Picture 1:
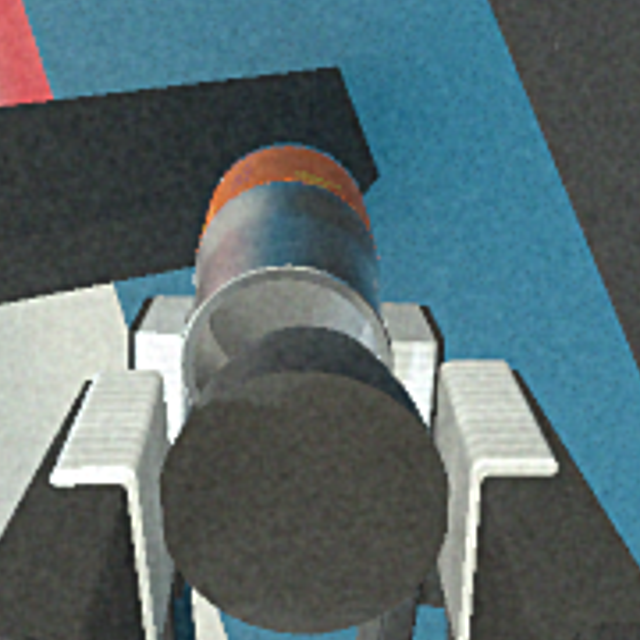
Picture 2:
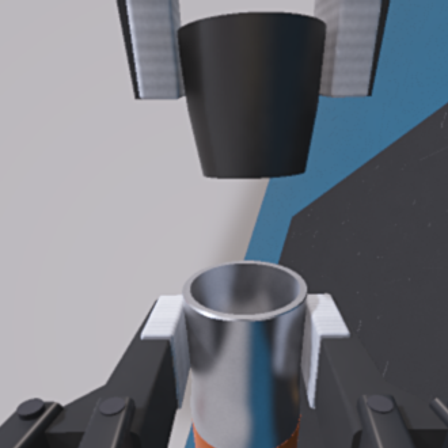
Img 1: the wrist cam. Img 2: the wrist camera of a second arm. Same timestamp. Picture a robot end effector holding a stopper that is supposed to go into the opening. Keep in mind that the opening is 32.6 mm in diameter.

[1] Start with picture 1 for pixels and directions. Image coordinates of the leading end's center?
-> [305, 416]
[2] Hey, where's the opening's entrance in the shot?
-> [286, 368]
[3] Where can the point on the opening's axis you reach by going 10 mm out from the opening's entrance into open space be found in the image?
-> [286, 394]
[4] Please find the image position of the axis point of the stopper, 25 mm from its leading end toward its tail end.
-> [303, 493]
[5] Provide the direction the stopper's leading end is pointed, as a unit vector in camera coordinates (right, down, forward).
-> [0.03, -0.38, 0.93]
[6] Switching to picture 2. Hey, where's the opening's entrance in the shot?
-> [244, 285]
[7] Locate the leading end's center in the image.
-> [253, 173]
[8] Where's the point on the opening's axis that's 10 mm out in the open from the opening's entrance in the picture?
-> [244, 254]
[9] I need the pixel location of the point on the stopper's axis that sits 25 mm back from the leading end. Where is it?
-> [251, 57]
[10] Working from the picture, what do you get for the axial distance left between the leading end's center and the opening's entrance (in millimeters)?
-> 30 mm
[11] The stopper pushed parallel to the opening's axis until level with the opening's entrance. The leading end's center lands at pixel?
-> [253, 276]
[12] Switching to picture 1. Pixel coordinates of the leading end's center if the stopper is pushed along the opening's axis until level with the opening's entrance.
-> [302, 335]
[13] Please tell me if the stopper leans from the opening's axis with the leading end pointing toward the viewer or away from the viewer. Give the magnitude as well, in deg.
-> Away, 6 degrees
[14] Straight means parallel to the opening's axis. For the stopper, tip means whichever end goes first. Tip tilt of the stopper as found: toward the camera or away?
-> As found, the tip is tilted 6° away from the camera.
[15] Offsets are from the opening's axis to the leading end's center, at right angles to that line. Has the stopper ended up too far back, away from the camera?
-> No
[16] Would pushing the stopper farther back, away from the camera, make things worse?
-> No
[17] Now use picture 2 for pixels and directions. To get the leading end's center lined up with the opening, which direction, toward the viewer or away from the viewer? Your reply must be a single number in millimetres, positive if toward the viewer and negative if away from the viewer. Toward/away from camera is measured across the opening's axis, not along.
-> 6
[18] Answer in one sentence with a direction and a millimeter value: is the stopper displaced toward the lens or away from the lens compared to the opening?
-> It is displaced 6 mm away from the lens.
